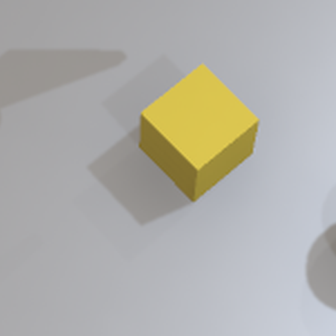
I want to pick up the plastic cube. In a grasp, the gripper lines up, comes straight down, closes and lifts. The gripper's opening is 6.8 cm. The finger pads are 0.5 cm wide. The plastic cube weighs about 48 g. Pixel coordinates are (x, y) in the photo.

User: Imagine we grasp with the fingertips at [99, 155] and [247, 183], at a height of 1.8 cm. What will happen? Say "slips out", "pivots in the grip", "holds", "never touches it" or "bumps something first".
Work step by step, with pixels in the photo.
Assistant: Way in: clear.
The fingers overlap it by 2.0 cm from their tips.
They meet a corner or a slope.
That's too steep for friction to hold.
Answer: slips out
